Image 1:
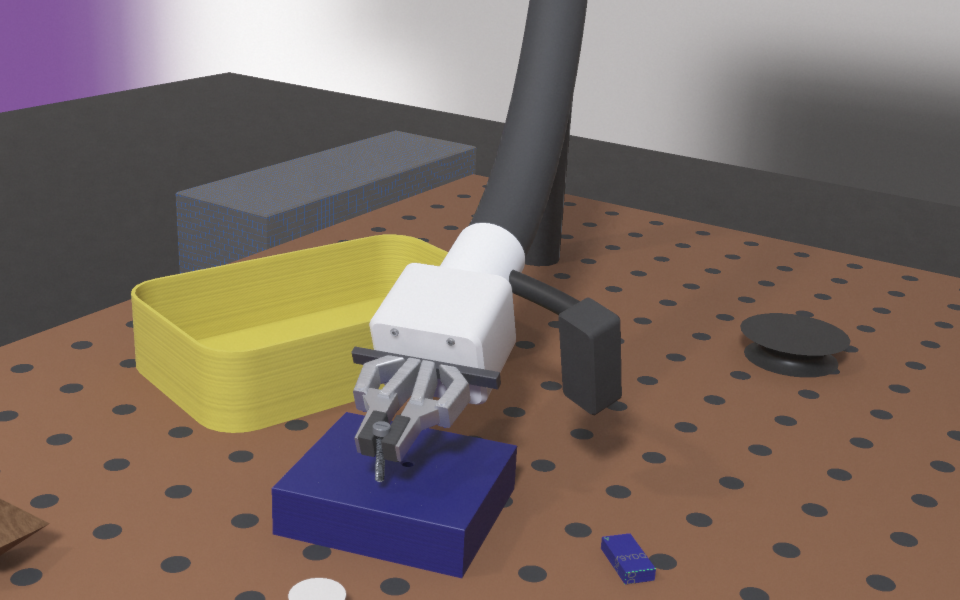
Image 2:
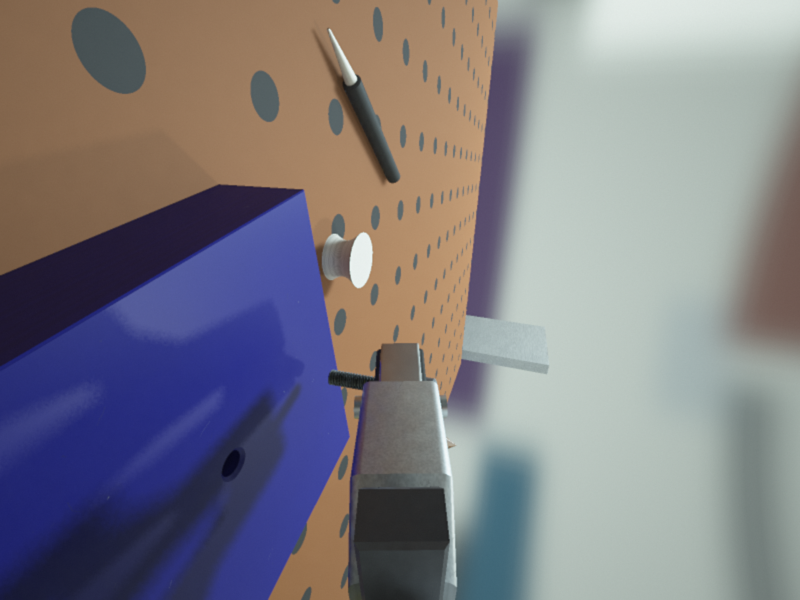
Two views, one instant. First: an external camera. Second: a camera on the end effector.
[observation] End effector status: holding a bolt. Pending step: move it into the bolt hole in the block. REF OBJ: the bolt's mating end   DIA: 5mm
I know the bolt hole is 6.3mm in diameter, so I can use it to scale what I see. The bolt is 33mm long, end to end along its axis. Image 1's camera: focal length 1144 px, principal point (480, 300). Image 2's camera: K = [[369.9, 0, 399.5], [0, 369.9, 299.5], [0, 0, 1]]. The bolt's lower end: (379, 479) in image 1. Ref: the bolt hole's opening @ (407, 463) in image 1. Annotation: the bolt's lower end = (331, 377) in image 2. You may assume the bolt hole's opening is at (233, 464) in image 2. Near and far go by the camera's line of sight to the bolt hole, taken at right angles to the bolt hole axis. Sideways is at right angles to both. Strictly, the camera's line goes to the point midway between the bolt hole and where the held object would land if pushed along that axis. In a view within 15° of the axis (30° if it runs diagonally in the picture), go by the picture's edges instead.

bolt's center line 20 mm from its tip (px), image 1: (380, 447)
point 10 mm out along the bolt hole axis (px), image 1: (408, 447)
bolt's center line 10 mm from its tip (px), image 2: (360, 382)
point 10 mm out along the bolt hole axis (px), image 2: (268, 475)
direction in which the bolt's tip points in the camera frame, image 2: [-0.96, -0.10, 0.28]
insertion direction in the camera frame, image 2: [-0.95, -0.14, 0.28]
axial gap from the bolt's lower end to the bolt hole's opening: 8.1 mm
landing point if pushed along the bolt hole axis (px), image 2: (308, 372)
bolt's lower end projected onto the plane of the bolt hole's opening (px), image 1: (379, 492)

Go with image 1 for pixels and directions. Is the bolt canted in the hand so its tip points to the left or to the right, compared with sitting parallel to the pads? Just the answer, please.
left

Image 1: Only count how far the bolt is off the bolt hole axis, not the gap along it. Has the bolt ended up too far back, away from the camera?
No

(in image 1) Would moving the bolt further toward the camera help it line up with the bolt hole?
No

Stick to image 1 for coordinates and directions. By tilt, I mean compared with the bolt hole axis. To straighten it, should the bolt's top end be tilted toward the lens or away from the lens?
Away from the lens, 2 degrees.

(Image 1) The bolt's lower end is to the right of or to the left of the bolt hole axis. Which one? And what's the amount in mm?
left, 15.3 mm

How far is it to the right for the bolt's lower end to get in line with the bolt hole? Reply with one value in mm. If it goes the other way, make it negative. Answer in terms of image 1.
15.3
